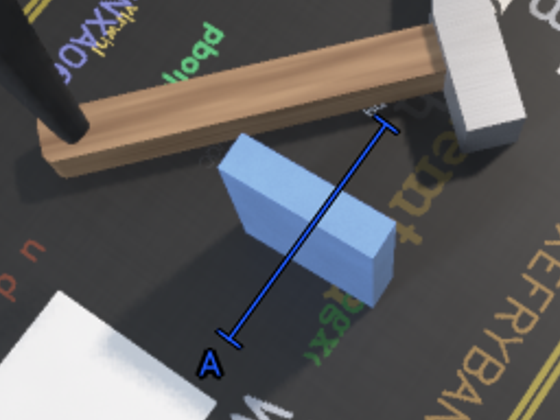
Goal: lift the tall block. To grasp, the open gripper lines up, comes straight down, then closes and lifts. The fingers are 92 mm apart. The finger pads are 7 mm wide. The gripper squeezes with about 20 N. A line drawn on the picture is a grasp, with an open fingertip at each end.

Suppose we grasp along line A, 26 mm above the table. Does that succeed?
Yes
